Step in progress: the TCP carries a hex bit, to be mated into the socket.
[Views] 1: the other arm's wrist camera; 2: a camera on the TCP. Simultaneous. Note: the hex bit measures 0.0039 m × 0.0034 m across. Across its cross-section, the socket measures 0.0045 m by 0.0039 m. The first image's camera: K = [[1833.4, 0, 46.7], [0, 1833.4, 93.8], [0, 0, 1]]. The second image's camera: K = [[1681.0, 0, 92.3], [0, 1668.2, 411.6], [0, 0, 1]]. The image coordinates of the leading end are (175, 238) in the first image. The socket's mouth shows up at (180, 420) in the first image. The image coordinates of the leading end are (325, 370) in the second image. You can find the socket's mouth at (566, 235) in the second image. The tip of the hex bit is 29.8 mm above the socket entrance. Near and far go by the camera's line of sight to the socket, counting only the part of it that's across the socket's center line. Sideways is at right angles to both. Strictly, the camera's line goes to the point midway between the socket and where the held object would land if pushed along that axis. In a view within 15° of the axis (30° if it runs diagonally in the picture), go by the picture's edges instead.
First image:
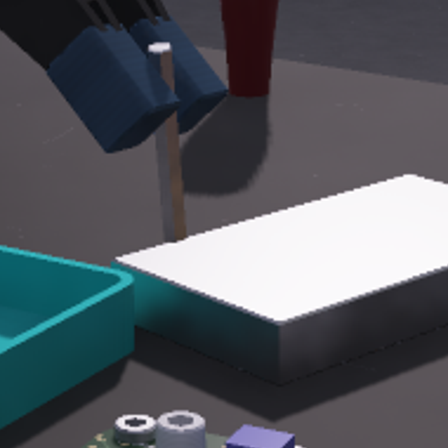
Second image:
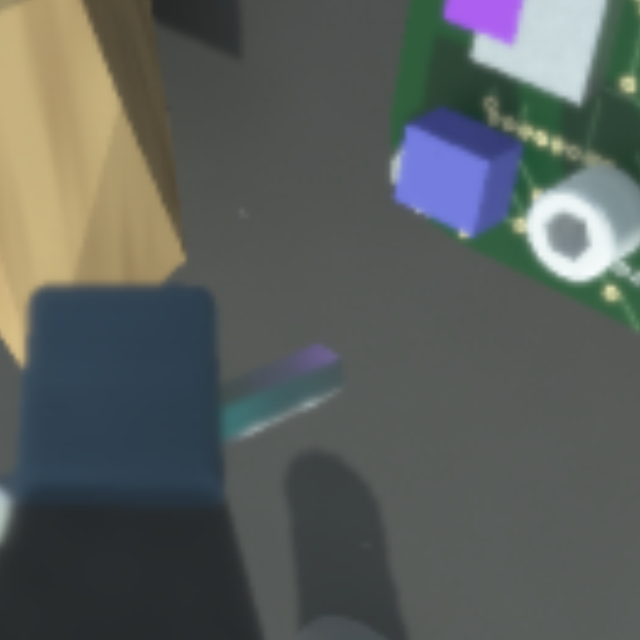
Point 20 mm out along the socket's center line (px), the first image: (179, 297)
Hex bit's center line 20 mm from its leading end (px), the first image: (164, 114)
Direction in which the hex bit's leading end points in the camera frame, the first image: [0.10, 0.93, 0.36]
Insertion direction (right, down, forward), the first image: [0.03, 0.97, 0.24]
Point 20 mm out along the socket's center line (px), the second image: (411, 331)
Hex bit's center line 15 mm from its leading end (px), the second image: (176, 435)
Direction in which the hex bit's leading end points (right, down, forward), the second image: [0.70, -0.29, 0.65]
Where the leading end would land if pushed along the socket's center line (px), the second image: (569, 221)
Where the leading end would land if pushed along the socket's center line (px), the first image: (177, 423)
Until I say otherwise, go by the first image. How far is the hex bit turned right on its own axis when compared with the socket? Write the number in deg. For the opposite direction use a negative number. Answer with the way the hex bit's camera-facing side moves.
-2.7
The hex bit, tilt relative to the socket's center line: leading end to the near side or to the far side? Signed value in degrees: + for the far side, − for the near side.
7.5
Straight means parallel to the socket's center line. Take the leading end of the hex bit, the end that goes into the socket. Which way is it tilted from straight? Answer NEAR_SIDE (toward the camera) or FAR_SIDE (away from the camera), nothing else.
FAR_SIDE
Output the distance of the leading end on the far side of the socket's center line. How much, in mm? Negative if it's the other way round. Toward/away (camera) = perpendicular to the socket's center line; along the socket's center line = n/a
-1
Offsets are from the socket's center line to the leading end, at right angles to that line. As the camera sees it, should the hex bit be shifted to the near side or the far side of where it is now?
the far side
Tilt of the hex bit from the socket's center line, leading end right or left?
Right
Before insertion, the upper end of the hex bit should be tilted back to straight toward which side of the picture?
Right
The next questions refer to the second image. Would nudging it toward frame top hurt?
Yes
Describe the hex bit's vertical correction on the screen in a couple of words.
Move it down
